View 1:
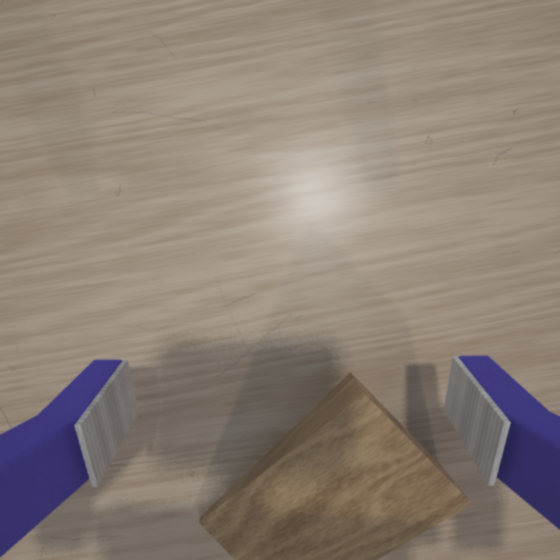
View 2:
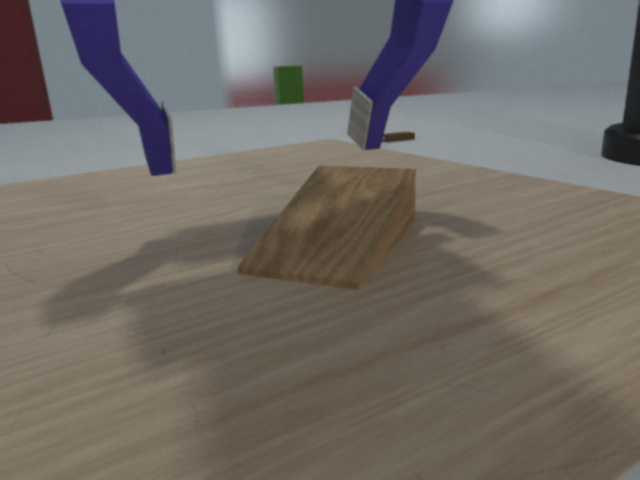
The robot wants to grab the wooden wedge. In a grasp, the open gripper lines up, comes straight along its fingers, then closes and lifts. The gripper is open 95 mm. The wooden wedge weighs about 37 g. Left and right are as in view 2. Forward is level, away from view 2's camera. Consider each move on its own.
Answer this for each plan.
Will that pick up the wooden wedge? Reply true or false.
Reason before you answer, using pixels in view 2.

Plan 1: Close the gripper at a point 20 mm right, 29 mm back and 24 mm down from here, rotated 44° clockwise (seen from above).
Open fingertips: (222, 206) and (414, 218)
Their height above the table: 11 mm
Way in: clear.
The fingers overlap it by 7 mm from their tips.
Width at the pads: 49 mm
Once gripped, the pads press on it head-on.
Weight: about 37 g
Center of mass: (345, 217)
The pads can hold that.
Answer: true

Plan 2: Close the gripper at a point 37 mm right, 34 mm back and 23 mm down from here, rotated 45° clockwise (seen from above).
Open fingertips: (255, 206) and (455, 220)
Their height above the table: 11 mm
Way in: clear.
The fingers overlap it by 7 mm from their tips.
Width at the pads: 49 mm
Once gripped, the pads press on it head-on.
Weight: about 37 g
Center of mass: (345, 217)
The pads can hold that.
Answer: true

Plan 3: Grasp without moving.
Open fingertips: (172, 163) and (354, 142)
Their height above the table: 35 mm
Way in: clear.
Between the pads: nothing. They close 6 mm short of it.
Answer: false
